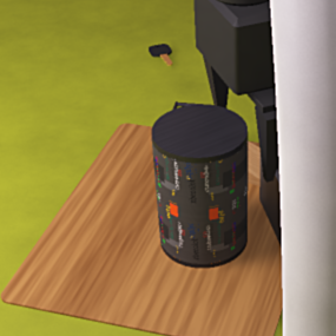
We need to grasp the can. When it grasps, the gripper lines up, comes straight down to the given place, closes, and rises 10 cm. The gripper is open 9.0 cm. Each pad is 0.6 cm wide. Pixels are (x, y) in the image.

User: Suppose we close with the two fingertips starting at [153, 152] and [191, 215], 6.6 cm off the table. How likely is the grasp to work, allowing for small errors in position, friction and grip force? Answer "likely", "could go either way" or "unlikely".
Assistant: could go either way
